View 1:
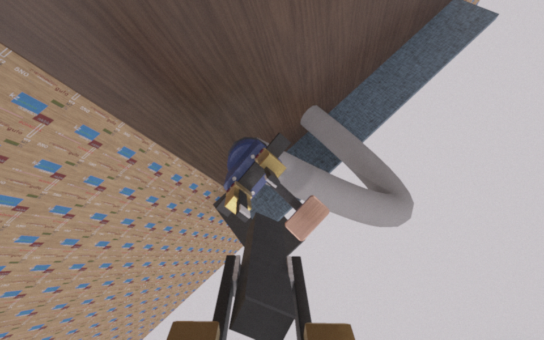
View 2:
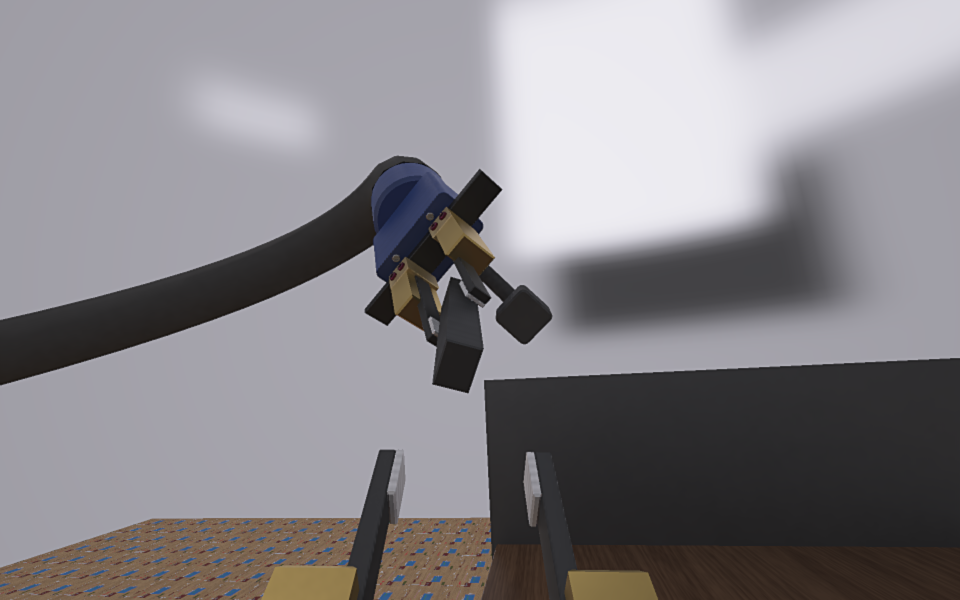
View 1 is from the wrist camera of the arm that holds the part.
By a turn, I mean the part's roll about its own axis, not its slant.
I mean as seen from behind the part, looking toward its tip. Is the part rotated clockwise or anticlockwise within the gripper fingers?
clockwise
